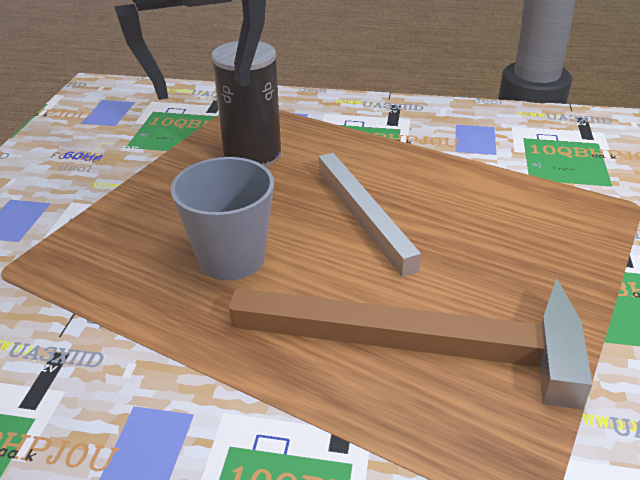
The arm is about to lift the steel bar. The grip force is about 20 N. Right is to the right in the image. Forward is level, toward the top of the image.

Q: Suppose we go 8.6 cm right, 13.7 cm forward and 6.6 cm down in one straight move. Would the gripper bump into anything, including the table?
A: Yes
